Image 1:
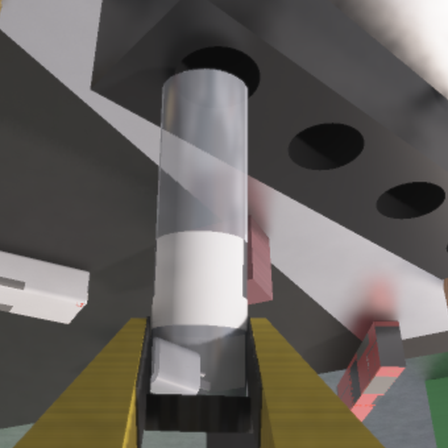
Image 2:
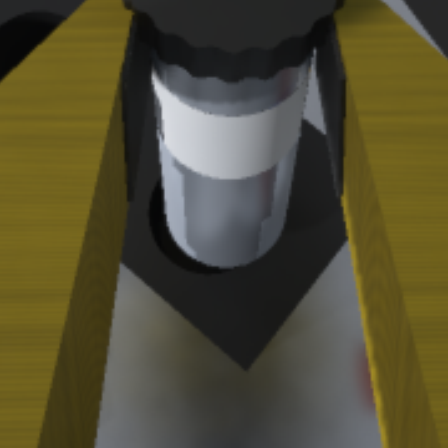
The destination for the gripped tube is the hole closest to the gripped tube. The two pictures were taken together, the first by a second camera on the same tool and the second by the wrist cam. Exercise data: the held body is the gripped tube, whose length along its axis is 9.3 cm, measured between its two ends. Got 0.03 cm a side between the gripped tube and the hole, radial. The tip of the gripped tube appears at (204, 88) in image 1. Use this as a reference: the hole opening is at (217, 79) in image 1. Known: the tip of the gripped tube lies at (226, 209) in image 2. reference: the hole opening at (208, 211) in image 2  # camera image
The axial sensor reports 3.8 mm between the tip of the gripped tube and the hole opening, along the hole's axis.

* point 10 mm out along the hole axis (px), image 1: (217, 105)
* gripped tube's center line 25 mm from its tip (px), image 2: (227, 160)
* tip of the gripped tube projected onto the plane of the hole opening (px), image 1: (205, 78)
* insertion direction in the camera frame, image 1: [0.01, -0.85, 0.53]

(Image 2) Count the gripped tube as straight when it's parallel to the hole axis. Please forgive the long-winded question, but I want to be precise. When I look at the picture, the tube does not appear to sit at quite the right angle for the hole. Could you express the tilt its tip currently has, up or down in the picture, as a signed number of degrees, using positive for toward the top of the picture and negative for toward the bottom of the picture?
-15°
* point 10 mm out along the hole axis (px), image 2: (208, 206)
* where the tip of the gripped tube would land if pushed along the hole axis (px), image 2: (226, 211)
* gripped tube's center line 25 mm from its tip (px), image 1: (203, 170)
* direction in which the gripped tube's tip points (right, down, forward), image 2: [-0.03, 0.55, 0.84]

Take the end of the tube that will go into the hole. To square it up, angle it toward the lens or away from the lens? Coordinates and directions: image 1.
Away from the lens

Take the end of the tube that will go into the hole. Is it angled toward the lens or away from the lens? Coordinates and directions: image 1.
Toward the lens
